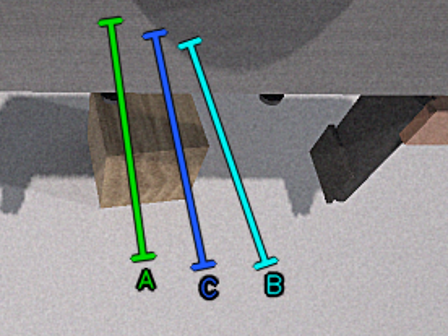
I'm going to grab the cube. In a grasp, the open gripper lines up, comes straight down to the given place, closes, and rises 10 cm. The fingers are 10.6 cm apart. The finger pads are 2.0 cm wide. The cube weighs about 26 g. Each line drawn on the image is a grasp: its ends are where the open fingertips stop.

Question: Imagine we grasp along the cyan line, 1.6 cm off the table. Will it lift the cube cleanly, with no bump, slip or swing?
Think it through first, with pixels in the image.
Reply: Open fingertips: (189, 43) and (265, 263)
Way in: clear.
Between the pads: nothing. They close 0.4 cm to the side of it.
Answer: No.
